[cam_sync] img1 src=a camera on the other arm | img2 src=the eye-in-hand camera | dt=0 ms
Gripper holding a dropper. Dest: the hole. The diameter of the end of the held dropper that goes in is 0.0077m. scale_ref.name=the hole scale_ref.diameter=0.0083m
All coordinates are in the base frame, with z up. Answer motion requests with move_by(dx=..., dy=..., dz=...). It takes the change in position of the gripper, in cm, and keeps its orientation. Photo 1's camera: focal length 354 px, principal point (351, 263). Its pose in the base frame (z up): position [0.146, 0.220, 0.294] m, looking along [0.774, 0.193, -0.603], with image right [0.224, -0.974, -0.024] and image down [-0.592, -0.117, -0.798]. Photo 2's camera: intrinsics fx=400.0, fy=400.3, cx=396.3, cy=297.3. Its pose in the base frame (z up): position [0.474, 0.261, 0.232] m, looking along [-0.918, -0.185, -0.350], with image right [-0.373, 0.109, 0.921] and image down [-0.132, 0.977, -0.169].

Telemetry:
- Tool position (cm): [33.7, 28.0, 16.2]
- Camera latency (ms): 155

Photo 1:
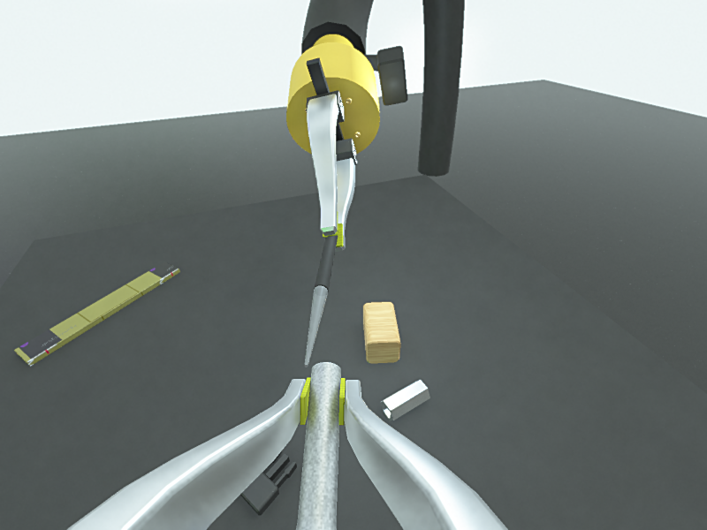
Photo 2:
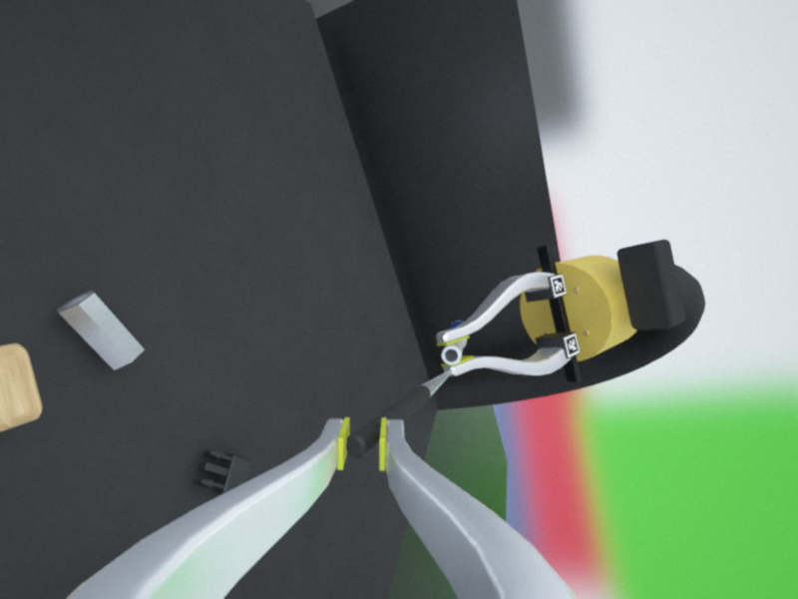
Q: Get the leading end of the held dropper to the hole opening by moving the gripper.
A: move_by(dx=0.0, dy=-0.9, dz=0.1)
